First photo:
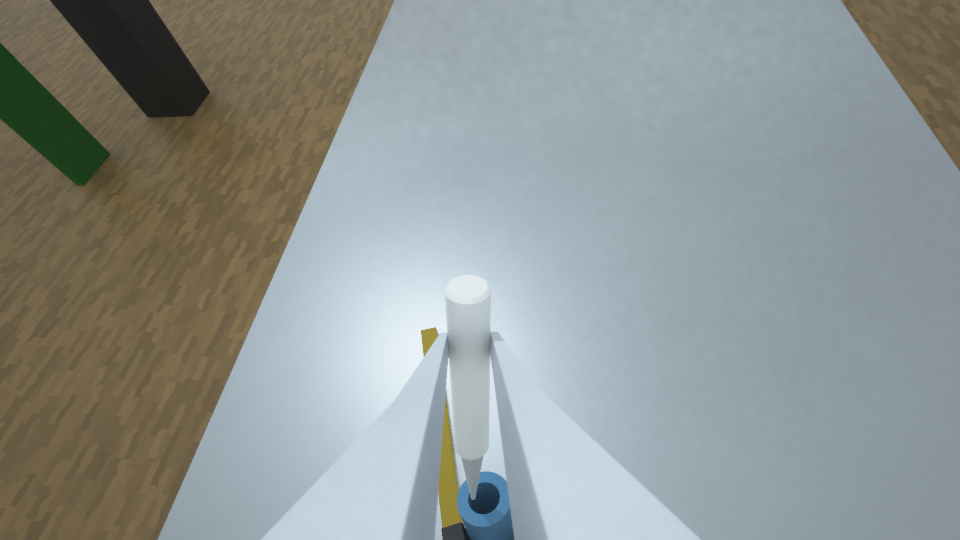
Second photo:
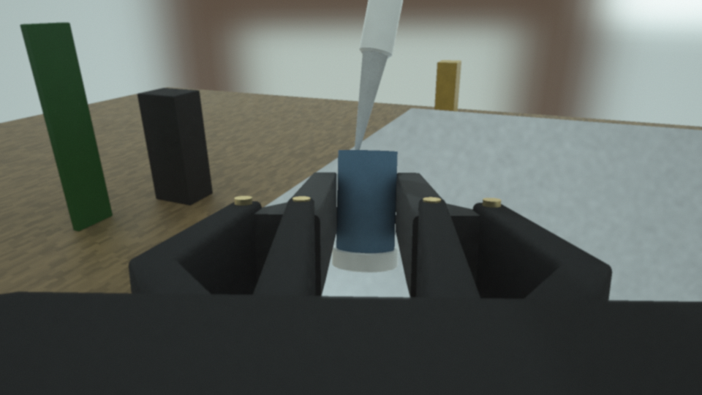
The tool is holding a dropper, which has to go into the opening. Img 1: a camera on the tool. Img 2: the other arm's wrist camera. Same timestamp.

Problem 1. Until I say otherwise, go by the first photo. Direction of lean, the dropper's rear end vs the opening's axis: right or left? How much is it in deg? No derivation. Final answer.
Right, 9°
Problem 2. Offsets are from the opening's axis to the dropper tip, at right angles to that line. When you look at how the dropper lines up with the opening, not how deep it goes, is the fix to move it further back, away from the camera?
No
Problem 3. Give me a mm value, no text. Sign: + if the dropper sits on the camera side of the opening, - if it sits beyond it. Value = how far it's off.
-2
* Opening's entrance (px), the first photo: (483,497)
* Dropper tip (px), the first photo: (473,497)
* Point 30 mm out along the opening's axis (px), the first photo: (470,458)
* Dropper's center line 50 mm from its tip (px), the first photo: (471,423)
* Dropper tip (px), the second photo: (356,150)
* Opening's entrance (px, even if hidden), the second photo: (367,151)
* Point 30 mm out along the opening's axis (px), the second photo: (370,72)
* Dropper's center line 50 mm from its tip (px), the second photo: (381,20)
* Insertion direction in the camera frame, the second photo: [-0.02, 1.00, 0.08]
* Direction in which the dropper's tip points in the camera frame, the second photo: [-0.19, 0.98, 0.10]
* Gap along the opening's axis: 0.0 cm
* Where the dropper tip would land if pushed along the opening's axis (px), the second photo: (356,150)
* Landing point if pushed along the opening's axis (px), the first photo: (473,497)
